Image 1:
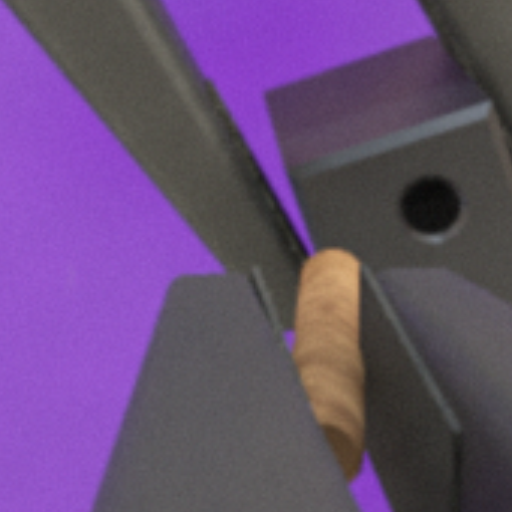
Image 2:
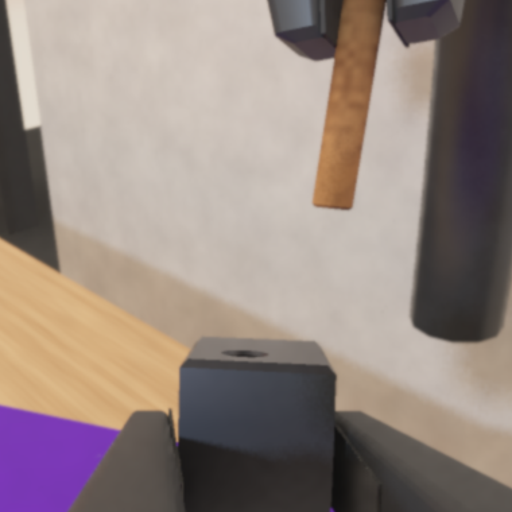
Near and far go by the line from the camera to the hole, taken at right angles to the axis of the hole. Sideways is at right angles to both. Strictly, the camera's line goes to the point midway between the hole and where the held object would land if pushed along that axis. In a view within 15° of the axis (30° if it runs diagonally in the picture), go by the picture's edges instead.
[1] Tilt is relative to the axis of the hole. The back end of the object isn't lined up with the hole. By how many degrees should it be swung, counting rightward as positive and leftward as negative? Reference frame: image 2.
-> -6°
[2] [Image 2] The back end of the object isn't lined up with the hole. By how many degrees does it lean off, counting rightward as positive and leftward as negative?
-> +6°
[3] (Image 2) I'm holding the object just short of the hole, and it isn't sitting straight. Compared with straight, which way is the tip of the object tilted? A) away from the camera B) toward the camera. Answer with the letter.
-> A
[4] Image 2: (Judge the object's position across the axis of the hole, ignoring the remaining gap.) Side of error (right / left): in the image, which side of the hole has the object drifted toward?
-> Right
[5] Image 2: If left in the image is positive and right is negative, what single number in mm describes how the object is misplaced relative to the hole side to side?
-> -12.2 mm
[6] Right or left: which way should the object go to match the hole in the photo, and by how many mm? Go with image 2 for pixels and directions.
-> Left, 12.2 mm
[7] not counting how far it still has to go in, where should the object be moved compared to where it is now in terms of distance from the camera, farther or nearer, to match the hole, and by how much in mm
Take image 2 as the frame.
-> farther, 3.9 mm
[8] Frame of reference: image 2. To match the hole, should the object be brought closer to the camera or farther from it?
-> Farther
